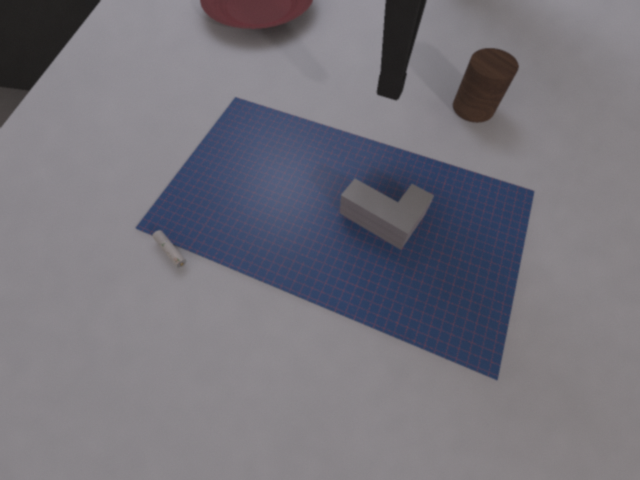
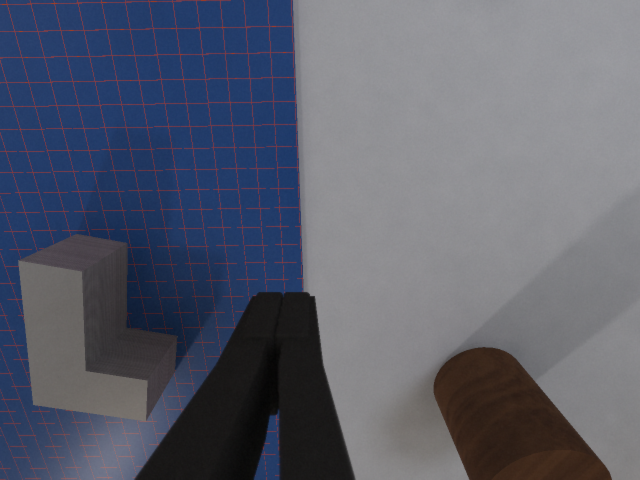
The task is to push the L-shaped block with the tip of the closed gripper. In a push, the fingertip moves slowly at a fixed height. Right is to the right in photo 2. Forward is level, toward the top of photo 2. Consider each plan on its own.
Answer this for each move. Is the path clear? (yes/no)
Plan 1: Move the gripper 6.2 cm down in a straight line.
yes
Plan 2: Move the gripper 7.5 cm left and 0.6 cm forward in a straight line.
yes
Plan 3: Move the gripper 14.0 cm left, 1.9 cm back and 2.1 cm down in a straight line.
yes
